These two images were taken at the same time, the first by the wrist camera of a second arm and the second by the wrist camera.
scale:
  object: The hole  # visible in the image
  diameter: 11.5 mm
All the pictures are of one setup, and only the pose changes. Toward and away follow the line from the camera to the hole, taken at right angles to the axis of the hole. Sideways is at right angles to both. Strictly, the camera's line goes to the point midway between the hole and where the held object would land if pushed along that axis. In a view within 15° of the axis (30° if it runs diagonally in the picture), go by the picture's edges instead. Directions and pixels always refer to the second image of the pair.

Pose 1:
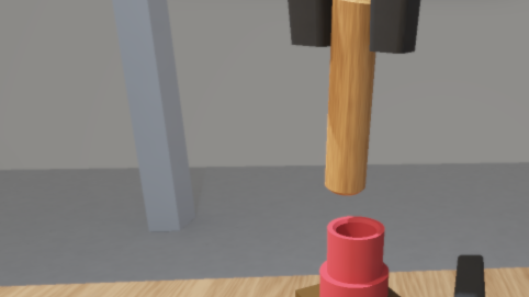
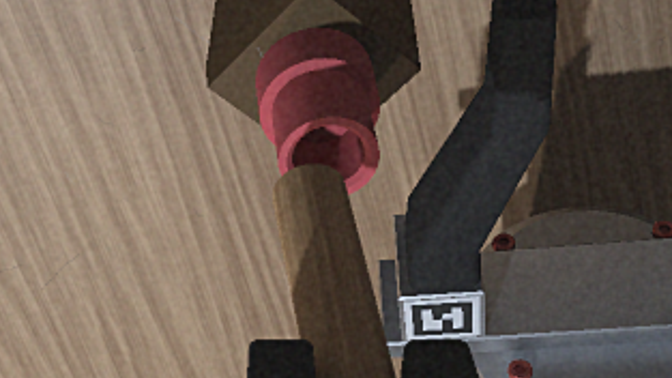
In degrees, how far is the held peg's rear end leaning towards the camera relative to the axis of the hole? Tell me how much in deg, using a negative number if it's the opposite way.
-4
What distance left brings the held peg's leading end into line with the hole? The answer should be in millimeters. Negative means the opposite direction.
-4
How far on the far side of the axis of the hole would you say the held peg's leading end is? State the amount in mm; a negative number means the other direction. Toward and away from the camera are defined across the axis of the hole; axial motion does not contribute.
-3
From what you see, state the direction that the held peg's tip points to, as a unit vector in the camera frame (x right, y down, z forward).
[-0.07, -0.68, 0.73]

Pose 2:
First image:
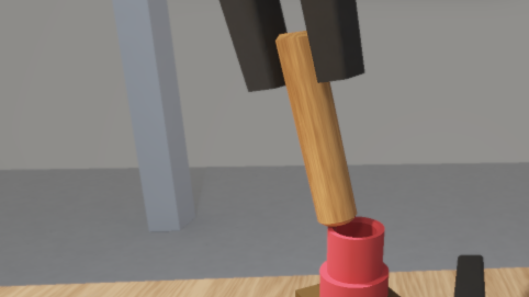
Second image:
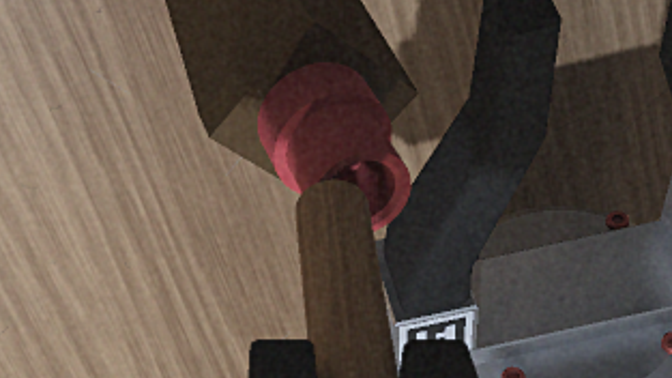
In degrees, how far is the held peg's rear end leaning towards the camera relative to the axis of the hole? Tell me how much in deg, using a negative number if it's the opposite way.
7
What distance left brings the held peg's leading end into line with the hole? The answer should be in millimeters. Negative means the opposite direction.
-5
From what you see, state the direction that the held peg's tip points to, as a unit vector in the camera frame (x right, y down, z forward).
[0.02, -0.61, 0.79]

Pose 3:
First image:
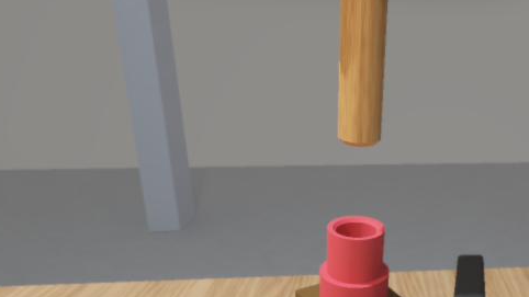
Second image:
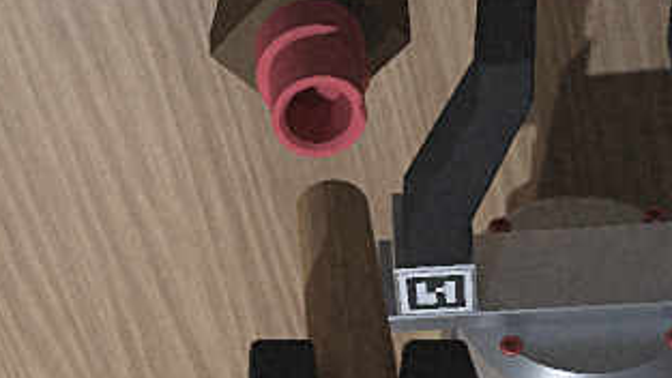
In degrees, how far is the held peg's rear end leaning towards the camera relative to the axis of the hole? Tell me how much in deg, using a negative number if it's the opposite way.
0
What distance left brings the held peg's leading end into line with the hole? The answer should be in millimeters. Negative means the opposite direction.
0
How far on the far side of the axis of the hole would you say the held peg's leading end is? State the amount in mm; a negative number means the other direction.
0
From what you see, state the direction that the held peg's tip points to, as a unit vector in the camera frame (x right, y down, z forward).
[0.02, -0.61, 0.79]

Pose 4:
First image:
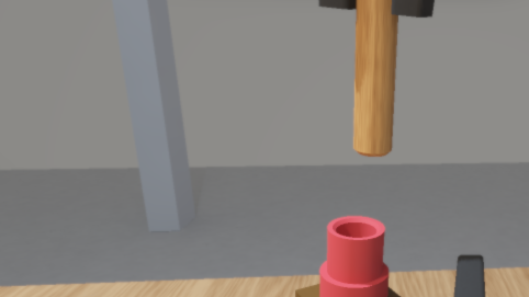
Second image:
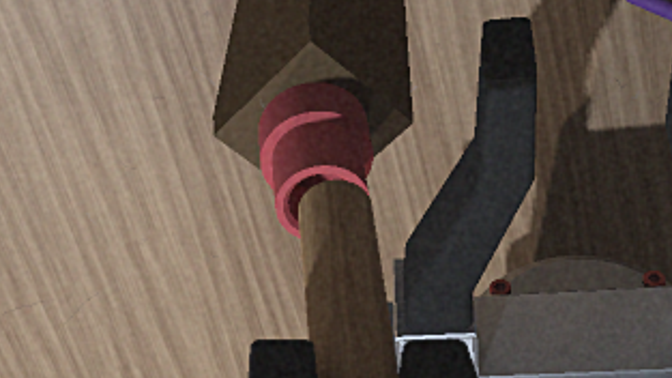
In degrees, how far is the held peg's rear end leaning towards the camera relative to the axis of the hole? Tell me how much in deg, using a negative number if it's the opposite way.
0
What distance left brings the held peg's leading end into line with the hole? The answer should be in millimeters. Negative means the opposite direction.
2
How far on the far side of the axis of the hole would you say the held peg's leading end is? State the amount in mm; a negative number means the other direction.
-13
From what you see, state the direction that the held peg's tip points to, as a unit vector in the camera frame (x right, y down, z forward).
[0.03, -0.61, 0.79]

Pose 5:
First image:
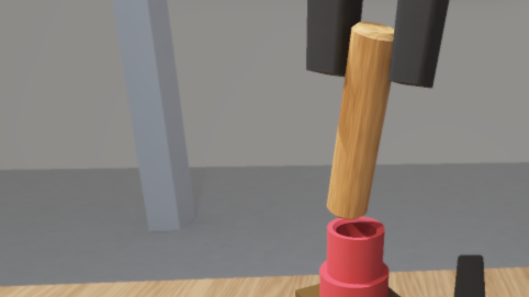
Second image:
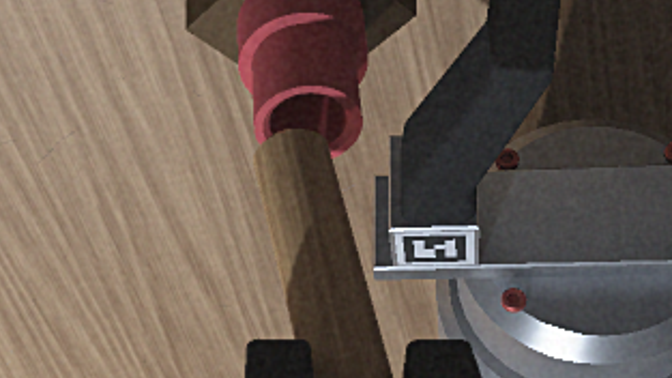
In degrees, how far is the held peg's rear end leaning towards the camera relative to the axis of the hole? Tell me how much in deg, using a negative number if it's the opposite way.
-8
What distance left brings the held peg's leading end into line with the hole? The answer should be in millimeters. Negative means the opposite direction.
-3
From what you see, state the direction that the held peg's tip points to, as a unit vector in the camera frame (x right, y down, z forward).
[-0.15, -0.82, 0.55]
